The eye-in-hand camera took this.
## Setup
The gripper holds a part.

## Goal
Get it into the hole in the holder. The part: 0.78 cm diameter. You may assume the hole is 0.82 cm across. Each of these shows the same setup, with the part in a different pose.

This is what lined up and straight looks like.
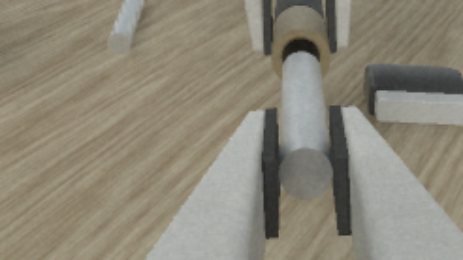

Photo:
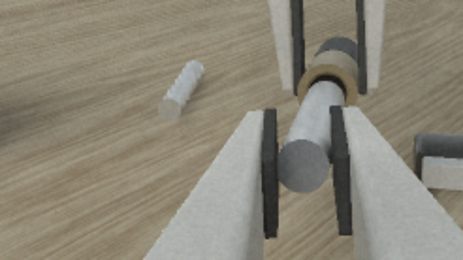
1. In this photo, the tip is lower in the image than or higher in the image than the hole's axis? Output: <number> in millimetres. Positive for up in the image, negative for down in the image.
-0.2
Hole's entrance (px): [327, 94]
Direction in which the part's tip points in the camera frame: [0.09, -0.02, 1.00]

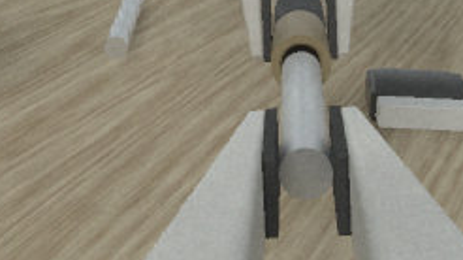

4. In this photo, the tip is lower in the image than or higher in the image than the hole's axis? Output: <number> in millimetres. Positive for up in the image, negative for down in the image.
0.0
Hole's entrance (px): [301, 64]
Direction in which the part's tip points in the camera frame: [0.00, -0.14, 0.99]

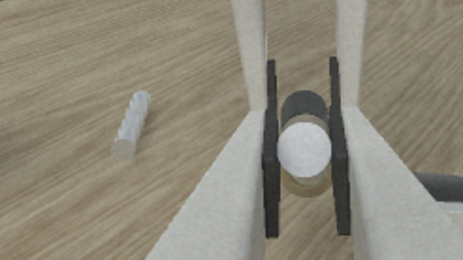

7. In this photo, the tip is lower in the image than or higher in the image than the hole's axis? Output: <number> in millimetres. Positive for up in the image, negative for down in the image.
3.5
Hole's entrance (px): [307, 168]
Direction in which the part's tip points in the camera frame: [0.03, 0.25, 0.97]

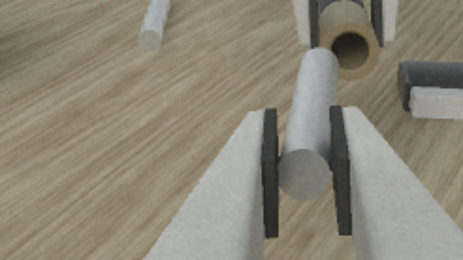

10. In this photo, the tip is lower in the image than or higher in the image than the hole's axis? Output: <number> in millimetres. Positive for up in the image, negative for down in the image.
-0.4
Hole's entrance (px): [350, 51]
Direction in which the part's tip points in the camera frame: [0.07, -0.16, 0.98]

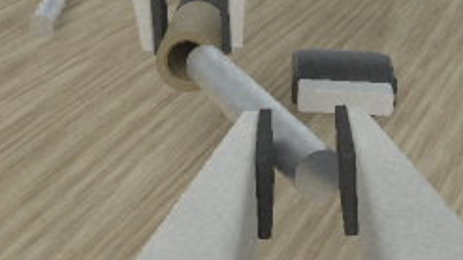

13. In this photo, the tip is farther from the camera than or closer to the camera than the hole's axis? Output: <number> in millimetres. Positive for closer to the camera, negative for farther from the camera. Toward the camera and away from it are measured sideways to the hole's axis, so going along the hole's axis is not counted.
1.2
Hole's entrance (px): [187, 62]
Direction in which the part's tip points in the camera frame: [-0.37, -0.18, 0.91]
